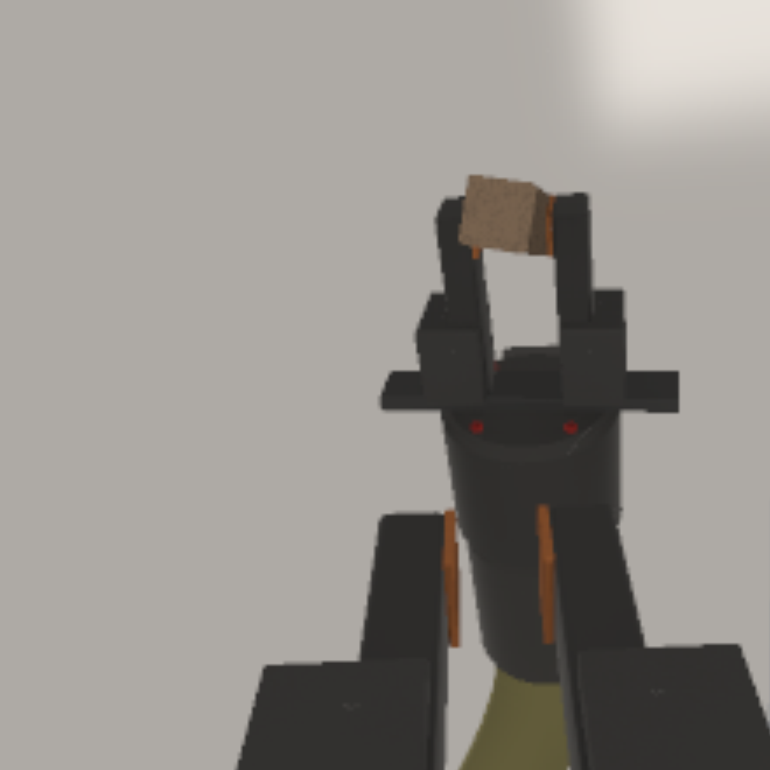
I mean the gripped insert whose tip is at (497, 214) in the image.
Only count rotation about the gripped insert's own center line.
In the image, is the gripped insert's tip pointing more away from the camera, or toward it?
toward
